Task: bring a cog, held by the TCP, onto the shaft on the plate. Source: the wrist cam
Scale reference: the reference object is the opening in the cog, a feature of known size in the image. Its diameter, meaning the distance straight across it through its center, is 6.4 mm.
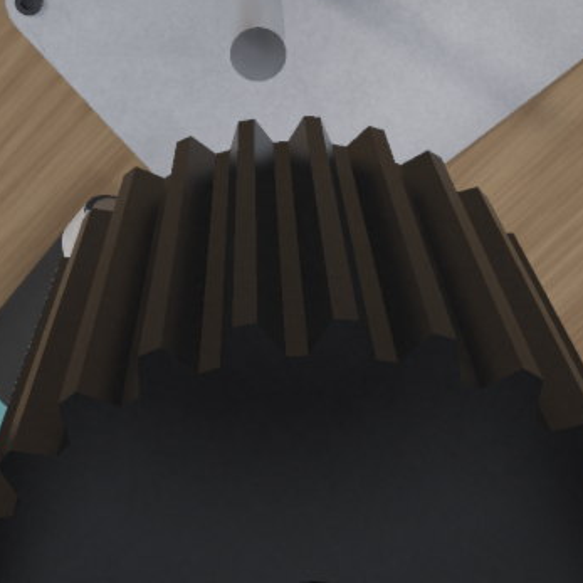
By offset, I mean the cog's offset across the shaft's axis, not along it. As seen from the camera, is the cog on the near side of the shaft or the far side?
far
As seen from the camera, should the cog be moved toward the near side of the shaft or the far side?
near
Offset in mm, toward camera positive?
-6.6 mm
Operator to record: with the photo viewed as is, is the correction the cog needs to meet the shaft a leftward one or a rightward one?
Leftward
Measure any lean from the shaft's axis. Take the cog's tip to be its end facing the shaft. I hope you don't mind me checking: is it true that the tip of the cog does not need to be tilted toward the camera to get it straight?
Yes
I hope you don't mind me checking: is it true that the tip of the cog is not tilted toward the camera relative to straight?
No
